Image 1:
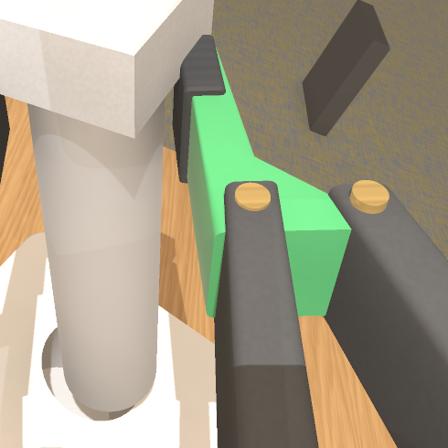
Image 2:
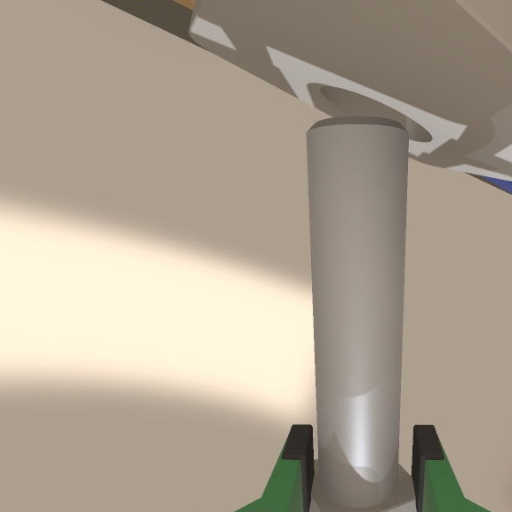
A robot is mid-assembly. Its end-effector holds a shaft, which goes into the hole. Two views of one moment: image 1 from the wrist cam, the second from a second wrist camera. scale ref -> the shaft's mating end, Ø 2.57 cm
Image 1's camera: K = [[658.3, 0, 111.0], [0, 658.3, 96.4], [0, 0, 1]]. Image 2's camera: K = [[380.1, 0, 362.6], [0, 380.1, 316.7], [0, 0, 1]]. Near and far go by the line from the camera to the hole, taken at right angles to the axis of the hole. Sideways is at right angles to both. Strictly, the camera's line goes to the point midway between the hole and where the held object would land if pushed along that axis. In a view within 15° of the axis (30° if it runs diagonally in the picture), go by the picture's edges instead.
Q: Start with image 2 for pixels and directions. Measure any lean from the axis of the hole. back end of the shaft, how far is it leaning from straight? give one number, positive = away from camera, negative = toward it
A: -2°
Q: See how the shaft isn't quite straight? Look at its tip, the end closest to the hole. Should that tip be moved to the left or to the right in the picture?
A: Right
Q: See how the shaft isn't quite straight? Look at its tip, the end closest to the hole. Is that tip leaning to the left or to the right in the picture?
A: Left
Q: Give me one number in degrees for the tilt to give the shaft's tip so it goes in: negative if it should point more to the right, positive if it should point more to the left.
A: -22°
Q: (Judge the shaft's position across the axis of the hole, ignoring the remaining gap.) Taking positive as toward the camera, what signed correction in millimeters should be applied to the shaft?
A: -2 mm
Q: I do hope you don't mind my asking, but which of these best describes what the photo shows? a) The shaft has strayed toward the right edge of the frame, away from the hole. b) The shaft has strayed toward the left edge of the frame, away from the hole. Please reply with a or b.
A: b
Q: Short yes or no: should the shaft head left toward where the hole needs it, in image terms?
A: No
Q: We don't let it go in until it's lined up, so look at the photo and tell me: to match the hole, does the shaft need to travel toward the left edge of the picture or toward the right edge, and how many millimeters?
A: Toward the right edge, 4 mm
